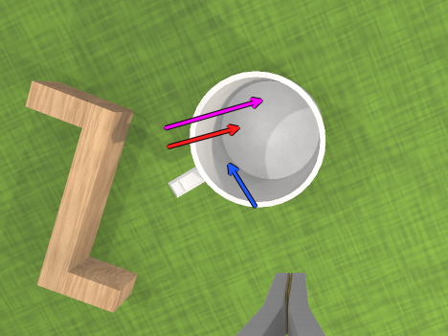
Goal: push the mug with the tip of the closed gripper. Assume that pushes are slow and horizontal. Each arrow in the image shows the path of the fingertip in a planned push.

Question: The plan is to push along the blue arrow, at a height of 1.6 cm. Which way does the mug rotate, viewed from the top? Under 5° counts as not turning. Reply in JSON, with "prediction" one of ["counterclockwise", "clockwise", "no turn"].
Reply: {"prediction": "clockwise"}
